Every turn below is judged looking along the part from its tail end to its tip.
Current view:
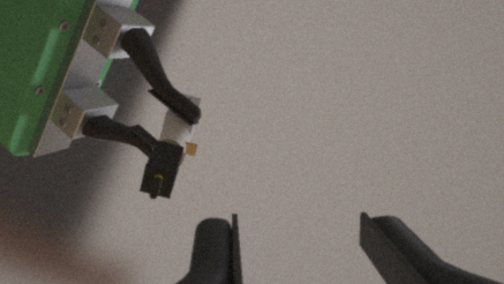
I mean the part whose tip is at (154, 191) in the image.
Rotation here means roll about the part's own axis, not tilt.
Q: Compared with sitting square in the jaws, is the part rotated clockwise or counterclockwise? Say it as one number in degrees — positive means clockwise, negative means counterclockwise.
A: 13
